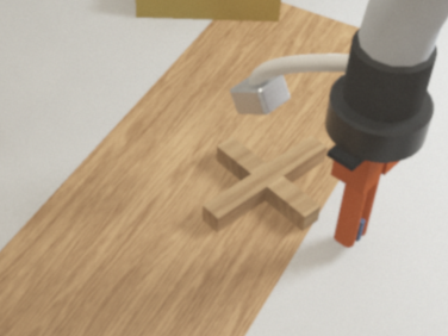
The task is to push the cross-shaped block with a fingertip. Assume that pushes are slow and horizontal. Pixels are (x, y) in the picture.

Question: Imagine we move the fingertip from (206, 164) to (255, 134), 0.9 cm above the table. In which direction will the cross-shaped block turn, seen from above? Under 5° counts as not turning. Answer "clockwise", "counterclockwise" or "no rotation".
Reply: clockwise
